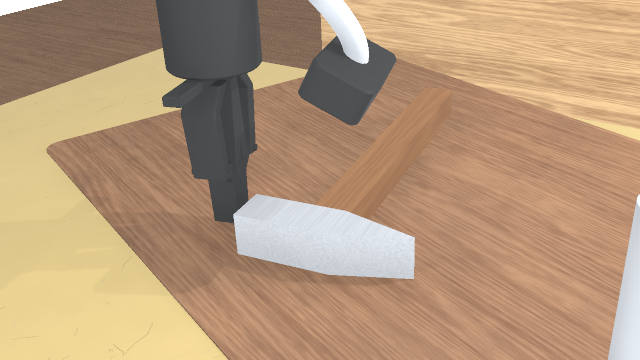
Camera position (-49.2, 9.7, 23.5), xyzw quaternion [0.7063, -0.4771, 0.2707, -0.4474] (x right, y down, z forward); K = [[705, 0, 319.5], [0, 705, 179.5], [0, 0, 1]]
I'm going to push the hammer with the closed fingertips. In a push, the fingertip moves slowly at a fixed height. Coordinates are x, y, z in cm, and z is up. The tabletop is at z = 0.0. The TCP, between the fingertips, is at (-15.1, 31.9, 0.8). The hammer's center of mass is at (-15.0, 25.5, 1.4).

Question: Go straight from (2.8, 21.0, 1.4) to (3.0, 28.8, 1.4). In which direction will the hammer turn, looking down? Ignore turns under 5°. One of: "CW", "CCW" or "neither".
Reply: CCW
